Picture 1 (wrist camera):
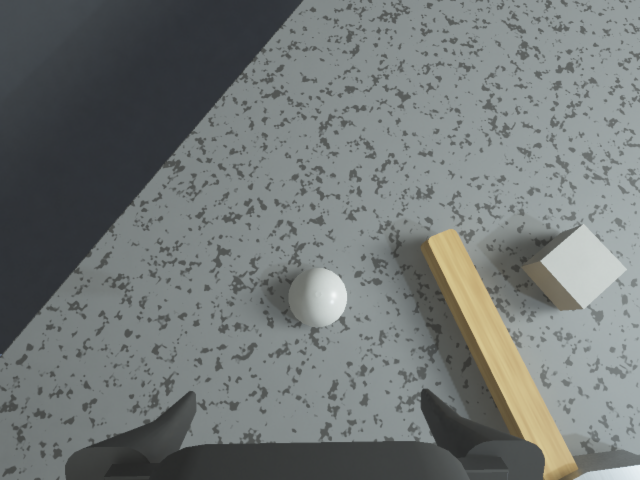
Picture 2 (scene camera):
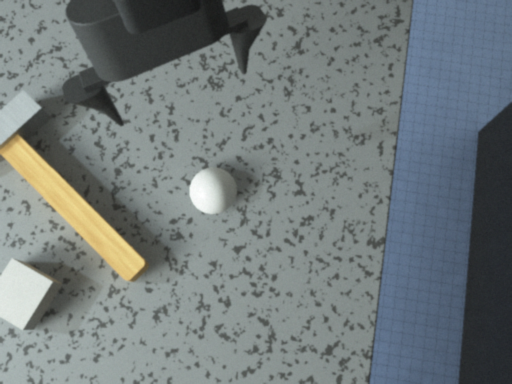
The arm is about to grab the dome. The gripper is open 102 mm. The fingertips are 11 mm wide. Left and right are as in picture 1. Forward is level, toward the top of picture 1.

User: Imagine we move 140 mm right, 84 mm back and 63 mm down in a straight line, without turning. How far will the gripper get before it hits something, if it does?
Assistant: All the way
